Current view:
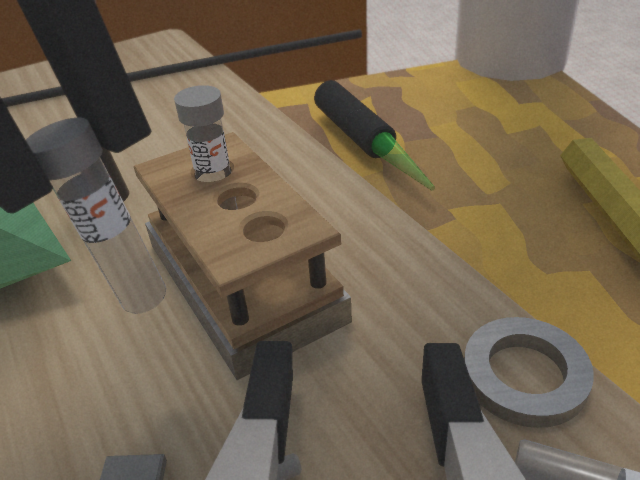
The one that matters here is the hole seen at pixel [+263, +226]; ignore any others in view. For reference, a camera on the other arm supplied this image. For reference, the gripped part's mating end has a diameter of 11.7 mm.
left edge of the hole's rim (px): (242, 230)
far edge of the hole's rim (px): (259, 213)
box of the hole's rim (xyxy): [242, 213, 284, 239]
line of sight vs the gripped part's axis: 54°
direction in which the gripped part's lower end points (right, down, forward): [0.22, 0.77, 0.60]
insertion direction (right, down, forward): [0.06, 0.77, 0.64]
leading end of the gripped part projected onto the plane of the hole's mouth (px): (147, 304)
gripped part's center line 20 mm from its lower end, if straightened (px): (124, 237)
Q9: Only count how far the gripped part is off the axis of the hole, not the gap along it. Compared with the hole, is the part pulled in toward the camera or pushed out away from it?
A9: Pulled in
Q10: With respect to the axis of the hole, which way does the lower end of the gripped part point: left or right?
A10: right
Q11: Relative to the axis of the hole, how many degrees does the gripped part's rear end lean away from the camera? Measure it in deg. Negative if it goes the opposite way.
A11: 4
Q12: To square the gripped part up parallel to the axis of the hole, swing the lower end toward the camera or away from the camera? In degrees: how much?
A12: away, 4°
